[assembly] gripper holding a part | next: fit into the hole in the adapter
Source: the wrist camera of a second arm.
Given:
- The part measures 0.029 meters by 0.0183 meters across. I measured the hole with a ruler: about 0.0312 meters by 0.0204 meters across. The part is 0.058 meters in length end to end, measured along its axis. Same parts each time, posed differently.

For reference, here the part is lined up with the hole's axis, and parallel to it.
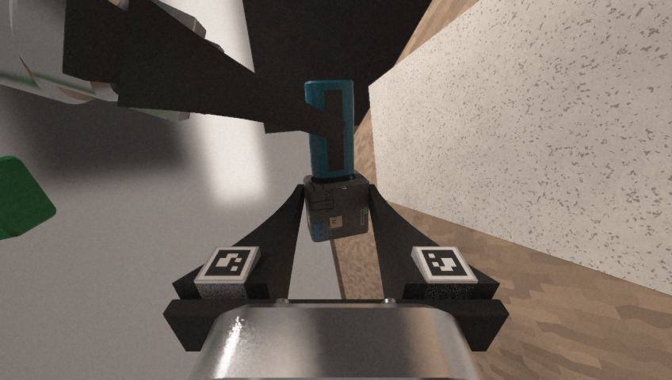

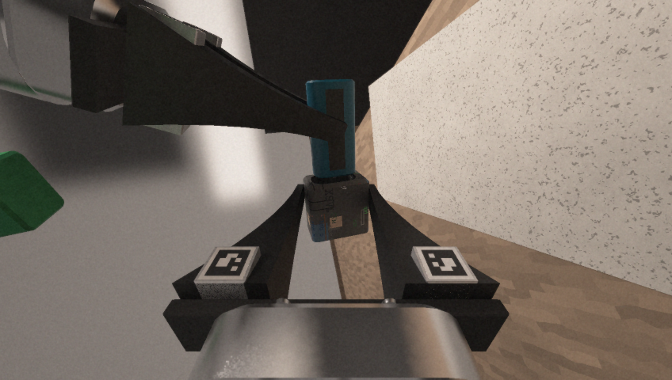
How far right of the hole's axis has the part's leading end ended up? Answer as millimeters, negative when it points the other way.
0.9
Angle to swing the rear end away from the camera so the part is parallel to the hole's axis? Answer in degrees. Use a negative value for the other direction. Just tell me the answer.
0
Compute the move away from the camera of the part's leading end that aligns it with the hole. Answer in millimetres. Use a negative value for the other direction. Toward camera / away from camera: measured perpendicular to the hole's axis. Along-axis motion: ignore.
-0.4
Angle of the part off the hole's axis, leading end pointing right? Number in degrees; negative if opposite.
0
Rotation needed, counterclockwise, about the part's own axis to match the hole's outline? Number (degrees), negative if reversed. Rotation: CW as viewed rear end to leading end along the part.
0
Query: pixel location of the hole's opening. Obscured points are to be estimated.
(333, 177)
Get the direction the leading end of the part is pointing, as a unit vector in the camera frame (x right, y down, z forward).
[0.04, 0.93, 0.38]

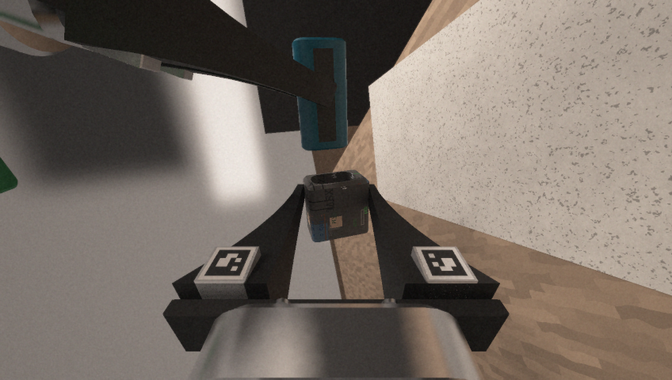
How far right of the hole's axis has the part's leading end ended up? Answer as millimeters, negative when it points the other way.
-4.6
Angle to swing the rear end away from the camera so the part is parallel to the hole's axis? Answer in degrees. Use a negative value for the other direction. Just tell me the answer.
0
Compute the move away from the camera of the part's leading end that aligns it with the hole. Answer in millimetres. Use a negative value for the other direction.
4.6
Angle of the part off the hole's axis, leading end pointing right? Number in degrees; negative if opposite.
0
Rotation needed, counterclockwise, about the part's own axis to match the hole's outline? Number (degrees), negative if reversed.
0
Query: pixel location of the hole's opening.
(333, 177)
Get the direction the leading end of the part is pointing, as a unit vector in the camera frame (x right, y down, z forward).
[0.04, 0.93, 0.38]

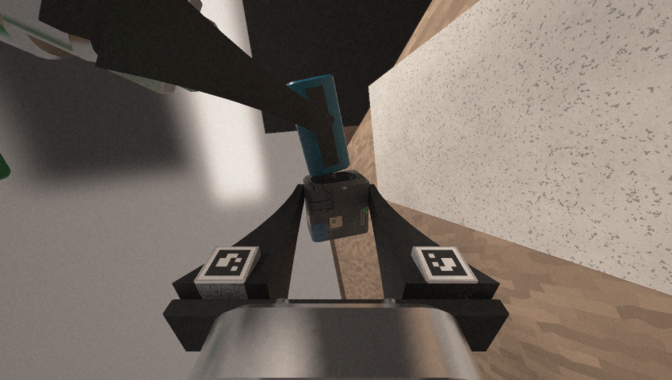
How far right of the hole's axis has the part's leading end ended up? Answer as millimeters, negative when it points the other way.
-2.1
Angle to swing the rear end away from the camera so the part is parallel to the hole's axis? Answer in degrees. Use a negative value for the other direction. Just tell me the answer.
0
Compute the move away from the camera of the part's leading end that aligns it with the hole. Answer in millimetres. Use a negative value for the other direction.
-2.1
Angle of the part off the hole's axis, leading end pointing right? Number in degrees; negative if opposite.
10
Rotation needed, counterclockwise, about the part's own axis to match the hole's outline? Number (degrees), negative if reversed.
-2
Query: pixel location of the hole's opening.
(333, 177)
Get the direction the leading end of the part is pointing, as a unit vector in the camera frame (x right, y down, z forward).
[0.21, 0.90, 0.38]

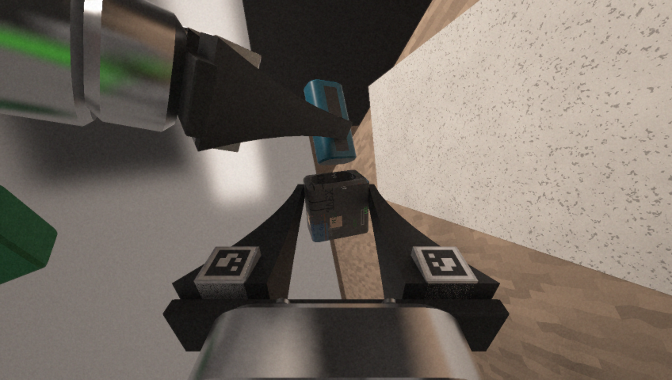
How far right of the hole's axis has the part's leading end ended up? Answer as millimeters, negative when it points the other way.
3.6
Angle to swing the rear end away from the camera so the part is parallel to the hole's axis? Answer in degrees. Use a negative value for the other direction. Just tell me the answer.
-28
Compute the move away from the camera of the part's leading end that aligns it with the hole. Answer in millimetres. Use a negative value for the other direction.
-10.8
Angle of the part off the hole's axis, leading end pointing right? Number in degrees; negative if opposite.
9
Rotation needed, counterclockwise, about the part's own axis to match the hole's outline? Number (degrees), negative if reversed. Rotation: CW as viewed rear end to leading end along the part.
-19
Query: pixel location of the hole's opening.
(333, 177)
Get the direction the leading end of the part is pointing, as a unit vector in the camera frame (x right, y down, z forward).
[0.19, 0.98, -0.10]

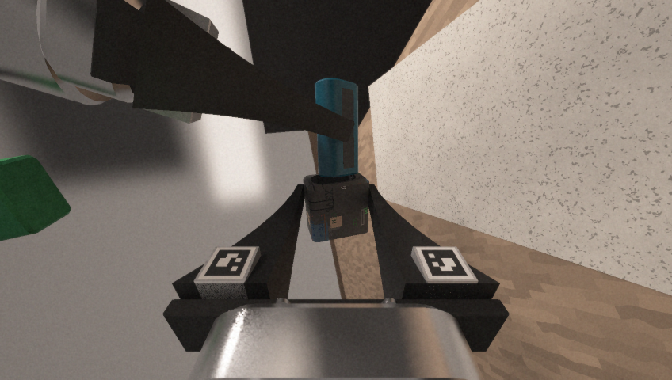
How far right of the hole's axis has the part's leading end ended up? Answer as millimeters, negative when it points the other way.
4.0
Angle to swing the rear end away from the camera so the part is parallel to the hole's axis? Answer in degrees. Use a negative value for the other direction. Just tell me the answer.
-12
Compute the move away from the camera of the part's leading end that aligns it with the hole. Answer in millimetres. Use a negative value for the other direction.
2.9
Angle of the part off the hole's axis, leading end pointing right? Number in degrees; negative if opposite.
-1
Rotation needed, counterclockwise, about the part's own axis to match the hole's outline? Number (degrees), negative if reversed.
-31
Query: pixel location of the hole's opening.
(333, 177)
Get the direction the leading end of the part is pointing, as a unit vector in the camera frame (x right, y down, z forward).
[0.02, 0.98, 0.18]

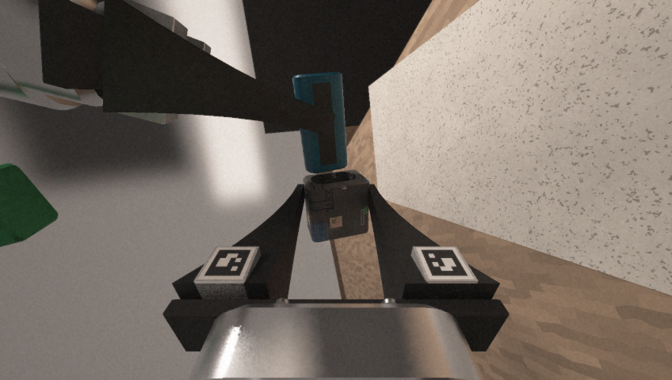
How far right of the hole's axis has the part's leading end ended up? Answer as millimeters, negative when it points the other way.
-4.2
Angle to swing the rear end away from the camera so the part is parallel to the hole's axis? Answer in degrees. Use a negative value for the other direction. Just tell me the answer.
2
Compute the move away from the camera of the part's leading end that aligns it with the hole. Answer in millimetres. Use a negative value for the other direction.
-2.4
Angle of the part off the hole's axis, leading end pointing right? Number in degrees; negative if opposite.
3
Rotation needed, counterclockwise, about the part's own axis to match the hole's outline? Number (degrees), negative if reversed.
0
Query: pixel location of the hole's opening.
(333, 177)
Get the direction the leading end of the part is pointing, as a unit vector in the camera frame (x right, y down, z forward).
[0.08, 0.91, 0.41]

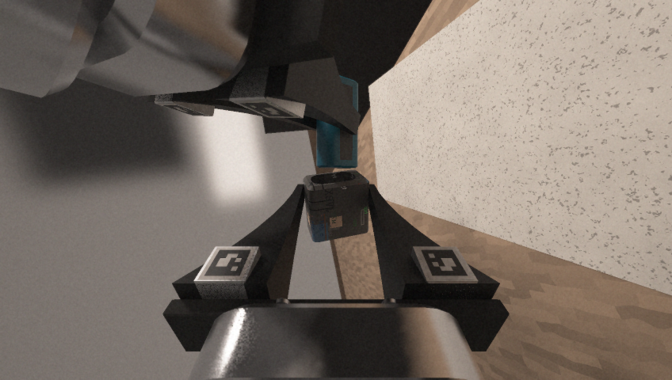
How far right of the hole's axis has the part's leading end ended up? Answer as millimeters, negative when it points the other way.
3.3
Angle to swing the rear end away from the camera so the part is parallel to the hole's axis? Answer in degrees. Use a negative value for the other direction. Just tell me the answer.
-19
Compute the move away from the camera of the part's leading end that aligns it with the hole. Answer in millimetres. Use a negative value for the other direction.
-1.0
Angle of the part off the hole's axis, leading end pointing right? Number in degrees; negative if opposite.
-2
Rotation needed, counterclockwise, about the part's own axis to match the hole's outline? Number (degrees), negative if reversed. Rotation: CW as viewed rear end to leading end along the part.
-23
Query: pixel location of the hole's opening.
(333, 177)
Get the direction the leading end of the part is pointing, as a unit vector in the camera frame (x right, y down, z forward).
[0.00, 1.00, 0.06]
